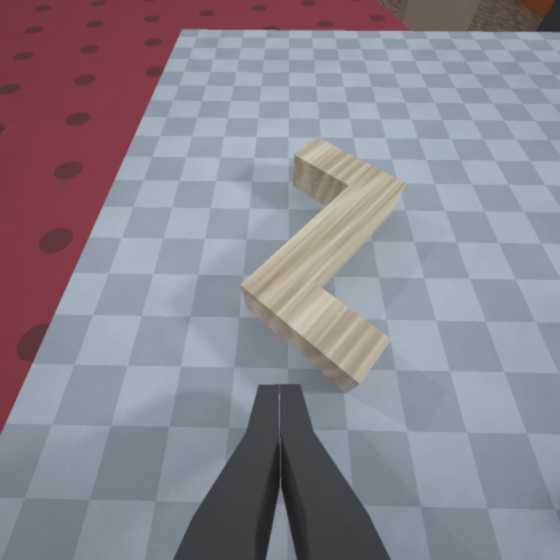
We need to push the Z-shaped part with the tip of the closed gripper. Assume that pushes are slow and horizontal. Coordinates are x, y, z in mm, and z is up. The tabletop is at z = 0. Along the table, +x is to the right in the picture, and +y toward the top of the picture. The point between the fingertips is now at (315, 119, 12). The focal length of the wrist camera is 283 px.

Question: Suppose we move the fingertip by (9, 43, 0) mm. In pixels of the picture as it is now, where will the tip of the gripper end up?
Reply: (300, 298)

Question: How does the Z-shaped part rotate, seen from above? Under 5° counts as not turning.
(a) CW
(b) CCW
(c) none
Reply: c
